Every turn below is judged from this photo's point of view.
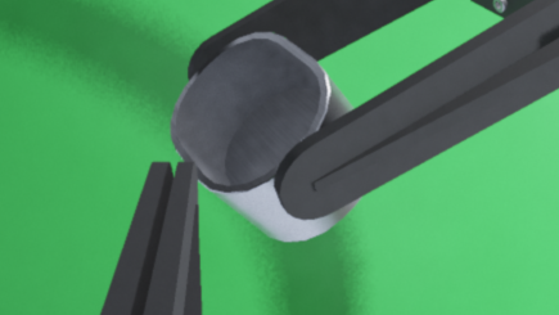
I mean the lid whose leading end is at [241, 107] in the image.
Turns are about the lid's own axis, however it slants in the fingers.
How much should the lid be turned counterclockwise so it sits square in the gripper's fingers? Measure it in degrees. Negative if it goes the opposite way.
-2.6
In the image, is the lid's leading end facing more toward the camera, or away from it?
toward
